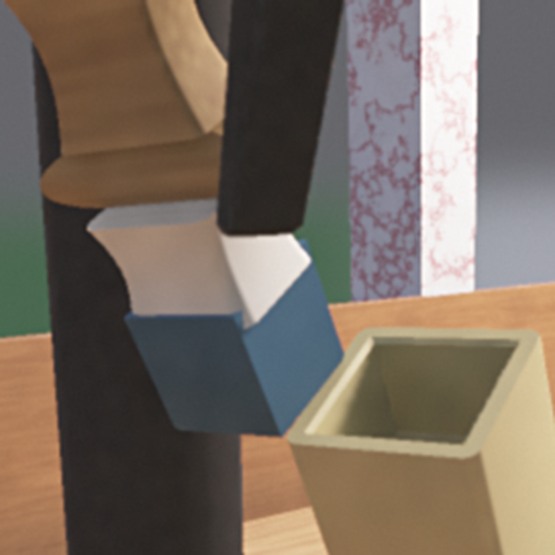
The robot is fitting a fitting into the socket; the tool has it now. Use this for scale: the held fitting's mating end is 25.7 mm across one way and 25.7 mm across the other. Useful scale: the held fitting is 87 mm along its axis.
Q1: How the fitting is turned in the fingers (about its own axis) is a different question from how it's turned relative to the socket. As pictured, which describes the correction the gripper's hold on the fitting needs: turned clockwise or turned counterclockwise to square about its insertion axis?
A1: It needs to be turned clockwise.

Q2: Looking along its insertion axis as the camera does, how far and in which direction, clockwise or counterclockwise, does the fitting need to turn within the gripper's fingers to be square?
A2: It needs to turn 25° clockwise in the fingers.

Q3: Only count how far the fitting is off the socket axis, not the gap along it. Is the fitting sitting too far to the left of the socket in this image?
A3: Yes

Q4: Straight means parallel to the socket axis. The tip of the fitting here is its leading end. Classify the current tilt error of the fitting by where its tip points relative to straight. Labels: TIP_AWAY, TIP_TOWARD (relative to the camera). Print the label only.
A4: TIP_TOWARD

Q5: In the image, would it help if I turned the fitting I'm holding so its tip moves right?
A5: No

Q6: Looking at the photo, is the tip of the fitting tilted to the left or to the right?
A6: To the right.

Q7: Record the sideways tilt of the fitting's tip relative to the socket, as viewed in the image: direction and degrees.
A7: Right, 2°

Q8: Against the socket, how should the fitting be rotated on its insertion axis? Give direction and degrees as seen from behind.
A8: Anticlockwise 3°

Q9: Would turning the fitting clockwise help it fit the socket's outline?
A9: No.

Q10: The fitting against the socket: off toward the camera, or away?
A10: away
